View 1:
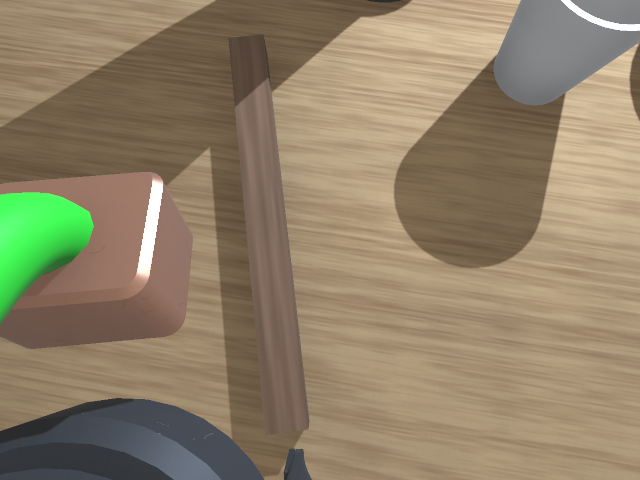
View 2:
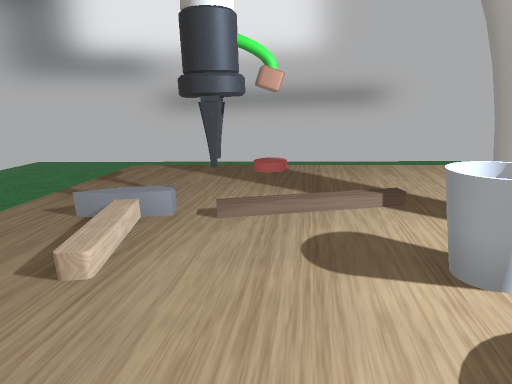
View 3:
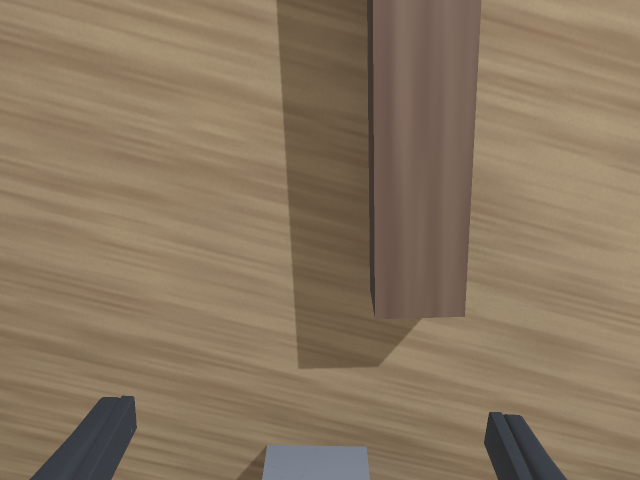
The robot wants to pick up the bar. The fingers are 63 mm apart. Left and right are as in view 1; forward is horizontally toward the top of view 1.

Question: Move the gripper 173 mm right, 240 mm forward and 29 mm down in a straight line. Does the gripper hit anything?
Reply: Yes.
